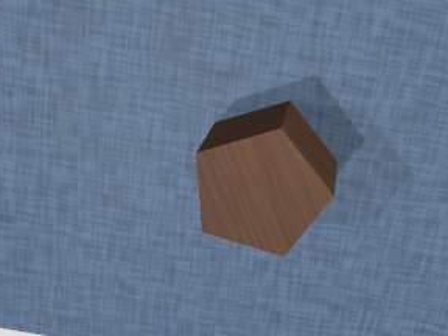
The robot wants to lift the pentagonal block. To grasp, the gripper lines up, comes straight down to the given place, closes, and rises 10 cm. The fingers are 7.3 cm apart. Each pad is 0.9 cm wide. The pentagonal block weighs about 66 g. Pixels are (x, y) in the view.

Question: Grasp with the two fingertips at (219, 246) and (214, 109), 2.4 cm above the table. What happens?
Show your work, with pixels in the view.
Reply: Way in: clear.
The fingers overlap it by 1.6 cm from their tips.
Width at the pads: 4.5 cm
Once gripped, the pads press on it about 20° from head-on.
Weight: about 66 g
Center of mass: (265, 176), 2.4 cm horizontally from the middle of where it's gripped
The pads can hold that.
Answer: It's held firmly, and lifts cleanly.
